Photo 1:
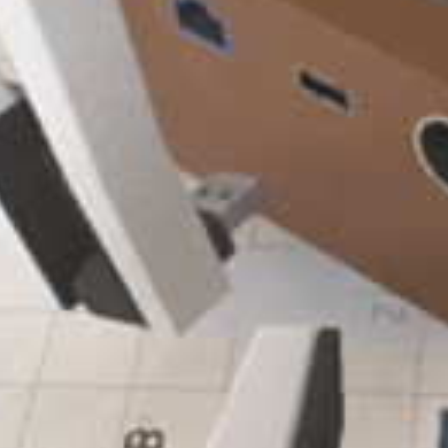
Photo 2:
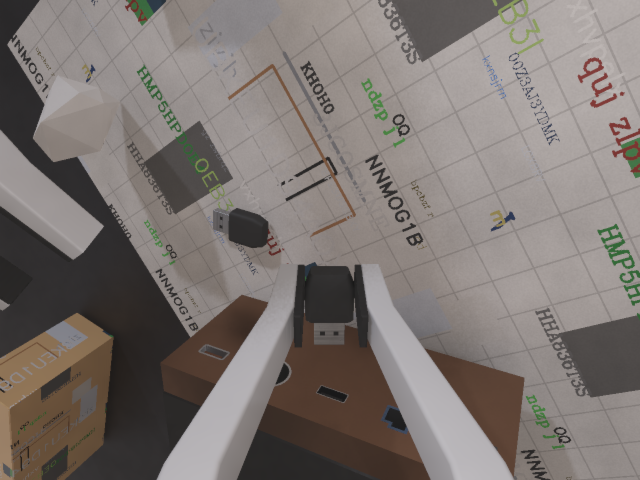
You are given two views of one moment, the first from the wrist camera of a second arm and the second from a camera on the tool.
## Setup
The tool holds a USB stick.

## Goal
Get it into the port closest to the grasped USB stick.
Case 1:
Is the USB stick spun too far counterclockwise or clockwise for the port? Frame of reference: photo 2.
Counterclockwise
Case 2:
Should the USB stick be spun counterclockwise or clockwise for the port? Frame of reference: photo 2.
Clockwise
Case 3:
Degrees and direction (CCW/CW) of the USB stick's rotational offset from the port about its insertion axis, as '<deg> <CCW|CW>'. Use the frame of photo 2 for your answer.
25 CCW
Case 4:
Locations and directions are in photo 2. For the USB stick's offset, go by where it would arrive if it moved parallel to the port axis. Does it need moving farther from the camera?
No.
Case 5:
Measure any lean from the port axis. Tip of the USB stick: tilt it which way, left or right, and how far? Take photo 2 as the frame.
2° to the left
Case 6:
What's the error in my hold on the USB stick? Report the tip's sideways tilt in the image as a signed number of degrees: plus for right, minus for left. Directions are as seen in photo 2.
2°
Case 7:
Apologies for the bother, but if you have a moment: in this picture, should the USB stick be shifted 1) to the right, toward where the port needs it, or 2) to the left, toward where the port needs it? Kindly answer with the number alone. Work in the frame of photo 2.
1
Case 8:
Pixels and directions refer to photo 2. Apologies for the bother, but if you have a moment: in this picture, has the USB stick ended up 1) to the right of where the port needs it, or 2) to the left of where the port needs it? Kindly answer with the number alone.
2
